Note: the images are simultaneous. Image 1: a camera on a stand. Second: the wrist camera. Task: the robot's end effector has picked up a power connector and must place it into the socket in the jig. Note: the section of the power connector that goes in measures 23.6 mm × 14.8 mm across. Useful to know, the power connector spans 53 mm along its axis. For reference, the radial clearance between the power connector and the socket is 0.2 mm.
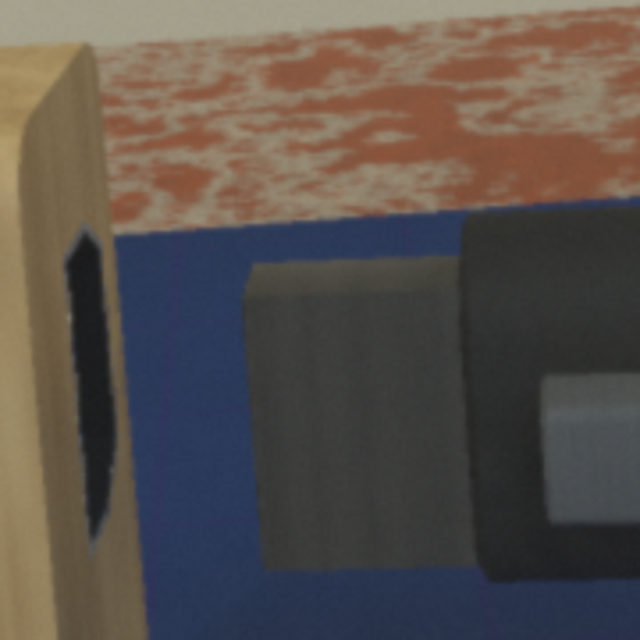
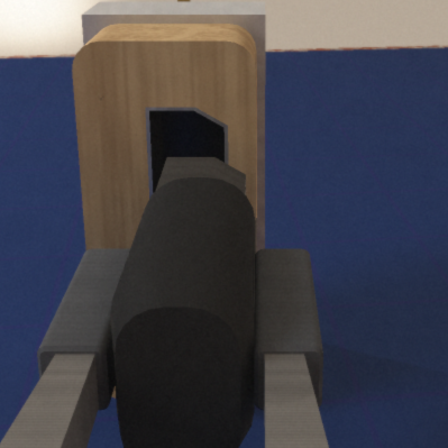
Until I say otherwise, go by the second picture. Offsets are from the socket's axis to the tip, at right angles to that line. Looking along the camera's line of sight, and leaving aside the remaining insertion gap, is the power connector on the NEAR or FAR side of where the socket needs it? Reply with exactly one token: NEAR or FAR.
FAR
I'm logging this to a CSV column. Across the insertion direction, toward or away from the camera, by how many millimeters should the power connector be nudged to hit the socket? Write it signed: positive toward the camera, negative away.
4
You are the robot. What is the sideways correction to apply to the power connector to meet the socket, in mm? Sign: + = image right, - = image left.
-6 mm
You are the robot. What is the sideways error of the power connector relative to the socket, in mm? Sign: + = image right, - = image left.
+6 mm
